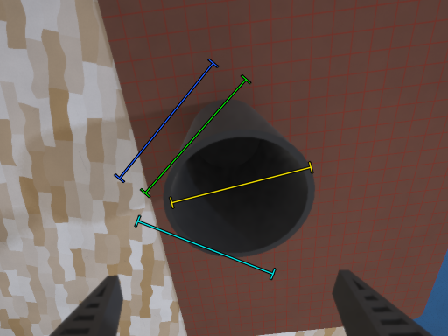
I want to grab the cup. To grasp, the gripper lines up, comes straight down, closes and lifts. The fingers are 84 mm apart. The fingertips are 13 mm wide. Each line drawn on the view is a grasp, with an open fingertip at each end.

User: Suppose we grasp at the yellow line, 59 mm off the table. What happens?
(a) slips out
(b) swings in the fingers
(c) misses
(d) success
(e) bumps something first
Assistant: d
